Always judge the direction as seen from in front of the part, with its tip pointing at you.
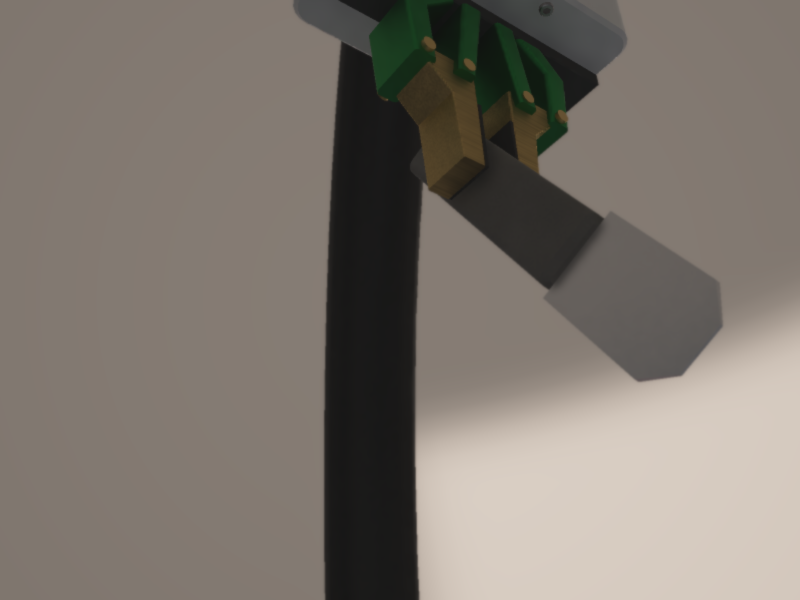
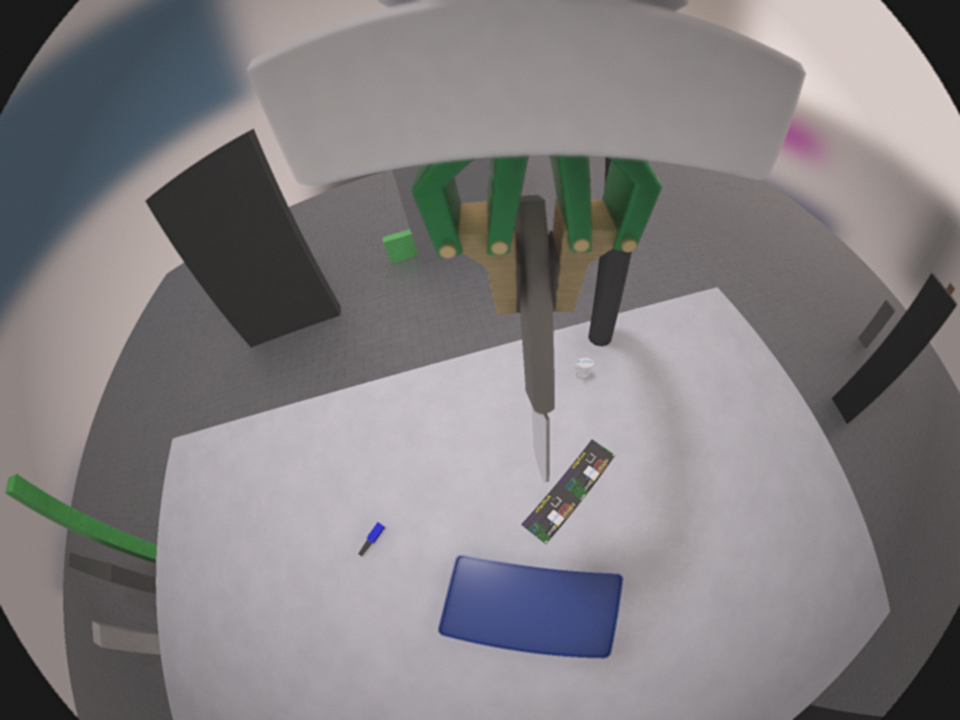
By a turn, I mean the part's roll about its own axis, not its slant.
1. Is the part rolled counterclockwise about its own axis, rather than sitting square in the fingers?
No
